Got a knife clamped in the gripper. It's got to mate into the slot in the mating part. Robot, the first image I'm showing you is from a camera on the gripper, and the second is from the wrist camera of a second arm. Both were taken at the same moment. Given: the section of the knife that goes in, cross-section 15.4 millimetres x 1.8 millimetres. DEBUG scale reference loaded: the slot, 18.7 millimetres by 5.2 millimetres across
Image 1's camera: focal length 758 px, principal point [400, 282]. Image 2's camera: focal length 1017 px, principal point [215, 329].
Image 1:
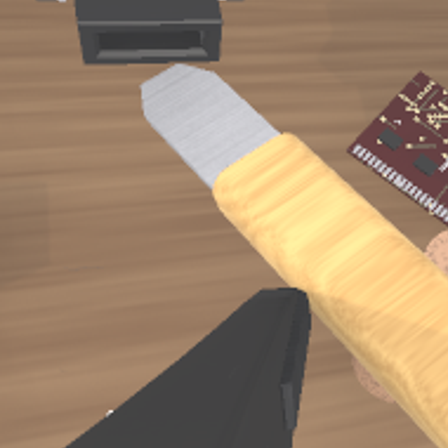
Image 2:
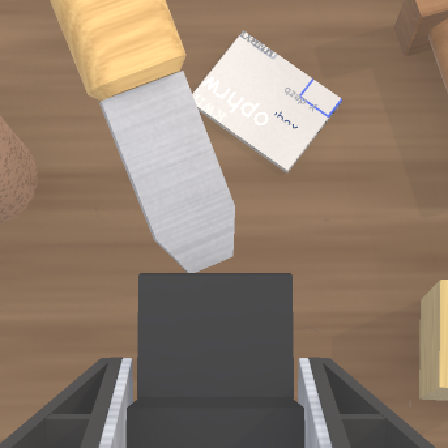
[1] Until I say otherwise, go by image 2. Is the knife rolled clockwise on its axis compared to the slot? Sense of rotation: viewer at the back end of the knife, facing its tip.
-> no
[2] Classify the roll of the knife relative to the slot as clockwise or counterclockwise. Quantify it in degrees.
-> counterclockwise, 14 deg
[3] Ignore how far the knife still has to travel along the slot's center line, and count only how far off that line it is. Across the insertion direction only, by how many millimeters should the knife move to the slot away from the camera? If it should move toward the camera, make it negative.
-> -4 mm
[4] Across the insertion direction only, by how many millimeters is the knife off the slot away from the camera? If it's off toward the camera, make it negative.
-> +4 mm
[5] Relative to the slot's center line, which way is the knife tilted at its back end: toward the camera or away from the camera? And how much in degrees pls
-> toward, 21 deg
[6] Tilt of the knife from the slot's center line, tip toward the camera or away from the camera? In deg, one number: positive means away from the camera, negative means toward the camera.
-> 21
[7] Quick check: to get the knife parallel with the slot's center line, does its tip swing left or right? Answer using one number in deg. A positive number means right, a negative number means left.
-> -21
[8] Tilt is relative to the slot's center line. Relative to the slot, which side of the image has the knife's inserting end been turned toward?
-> Right
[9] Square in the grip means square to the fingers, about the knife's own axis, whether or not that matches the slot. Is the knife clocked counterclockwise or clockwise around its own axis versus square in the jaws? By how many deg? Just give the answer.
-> counterclockwise, 6 deg
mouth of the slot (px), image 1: [153, 44]
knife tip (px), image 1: [160, 75]
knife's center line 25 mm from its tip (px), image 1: [229, 144]
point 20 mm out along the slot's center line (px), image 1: [167, 134]
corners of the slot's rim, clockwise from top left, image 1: [98, 36], [204, 34], [203, 52], [101, 54]
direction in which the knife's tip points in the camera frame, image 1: [-0.64, -0.61, 0.47]
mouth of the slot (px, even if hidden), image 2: [215, 280]
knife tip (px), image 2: [211, 265]
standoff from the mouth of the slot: 4 mm
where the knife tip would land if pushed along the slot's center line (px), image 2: [211, 286]
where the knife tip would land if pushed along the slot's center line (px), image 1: [157, 59]
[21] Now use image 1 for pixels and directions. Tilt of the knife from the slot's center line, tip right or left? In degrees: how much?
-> left, 23 deg
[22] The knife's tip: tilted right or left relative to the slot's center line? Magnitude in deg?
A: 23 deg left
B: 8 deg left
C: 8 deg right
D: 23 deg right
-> A
